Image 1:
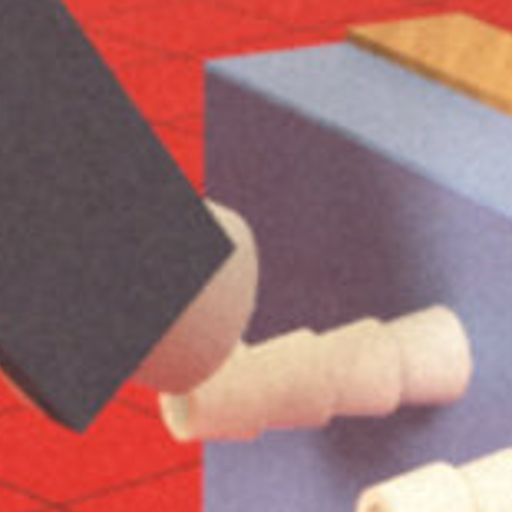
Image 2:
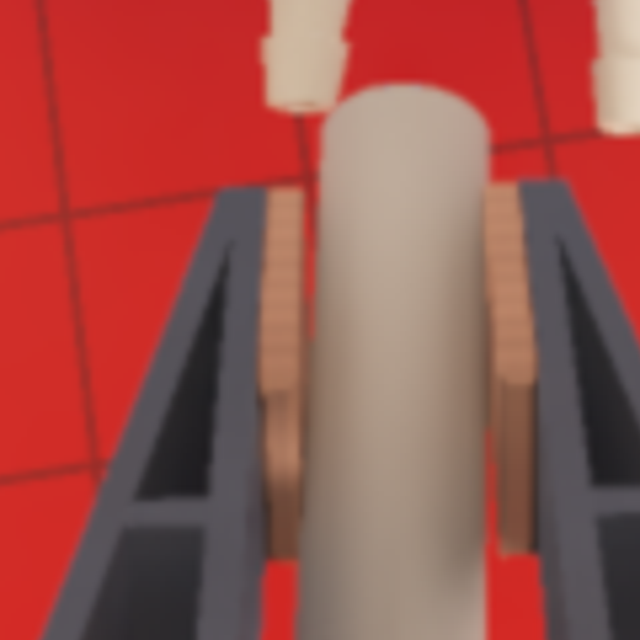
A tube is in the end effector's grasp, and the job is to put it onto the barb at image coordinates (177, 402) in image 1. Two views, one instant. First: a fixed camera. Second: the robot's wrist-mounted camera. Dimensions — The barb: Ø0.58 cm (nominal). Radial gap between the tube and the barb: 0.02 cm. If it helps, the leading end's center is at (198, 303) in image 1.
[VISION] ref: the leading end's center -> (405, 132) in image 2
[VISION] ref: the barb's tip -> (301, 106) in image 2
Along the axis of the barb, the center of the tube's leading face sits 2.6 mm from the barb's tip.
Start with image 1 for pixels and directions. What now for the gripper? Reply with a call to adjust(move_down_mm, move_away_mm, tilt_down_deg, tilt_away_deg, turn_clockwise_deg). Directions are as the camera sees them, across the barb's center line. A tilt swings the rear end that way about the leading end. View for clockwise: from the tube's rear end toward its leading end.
adjust(5.3, 9.8, 25, 12, 0)
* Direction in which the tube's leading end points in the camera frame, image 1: [0.73, 0.21, 0.65]
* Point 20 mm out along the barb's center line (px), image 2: (277, 406)
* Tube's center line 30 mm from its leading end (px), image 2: (392, 565)
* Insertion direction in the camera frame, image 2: [0.06, -0.96, 0.27]
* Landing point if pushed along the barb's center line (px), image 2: (408, 92)
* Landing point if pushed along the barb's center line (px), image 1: (238, 296)
